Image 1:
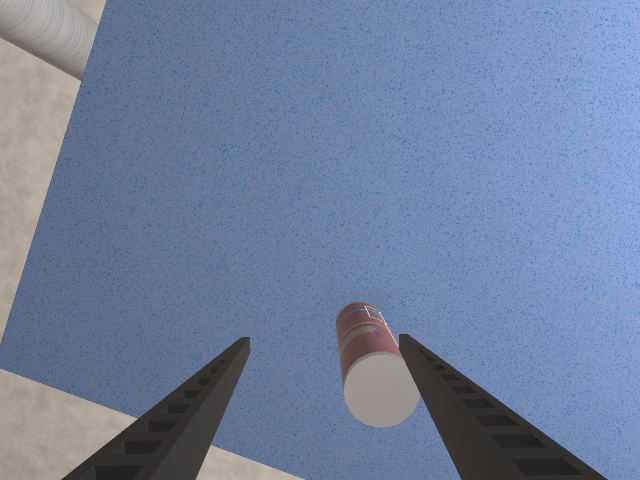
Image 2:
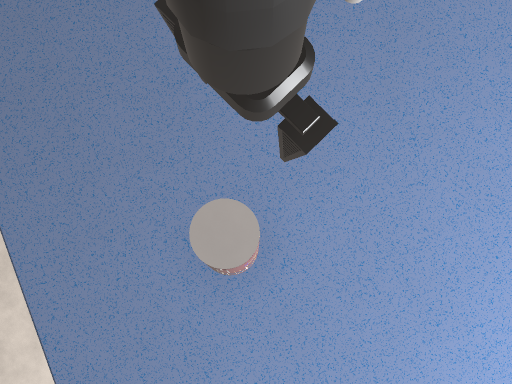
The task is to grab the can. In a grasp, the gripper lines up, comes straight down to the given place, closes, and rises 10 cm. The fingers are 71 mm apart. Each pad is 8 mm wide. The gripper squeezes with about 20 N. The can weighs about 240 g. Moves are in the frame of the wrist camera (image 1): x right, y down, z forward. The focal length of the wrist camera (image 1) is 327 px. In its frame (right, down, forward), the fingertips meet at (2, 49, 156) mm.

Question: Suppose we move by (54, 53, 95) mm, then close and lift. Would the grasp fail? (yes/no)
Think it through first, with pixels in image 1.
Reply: Open fingertips: (347, 374) and (439, 372)
Their height above the table: 110 mm
Way in: a finger hits the can at (349, 386).
Answer: yes

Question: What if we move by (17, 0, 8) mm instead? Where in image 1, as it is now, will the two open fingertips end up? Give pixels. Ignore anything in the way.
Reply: (287, 339) and (428, 337)

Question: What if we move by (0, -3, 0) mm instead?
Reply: (250, 339) and (399, 336)

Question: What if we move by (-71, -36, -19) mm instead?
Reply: (70, 272) and (239, 269)

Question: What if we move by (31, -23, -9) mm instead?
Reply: (314, 299) and (472, 296)

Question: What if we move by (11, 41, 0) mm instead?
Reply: (273, 431) and (422, 428)

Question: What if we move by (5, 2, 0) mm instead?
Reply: (259, 349) and (408, 347)

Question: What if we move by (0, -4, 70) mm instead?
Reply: (271, 306) and (374, 304)

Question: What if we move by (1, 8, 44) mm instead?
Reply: (266, 334) and (383, 332)
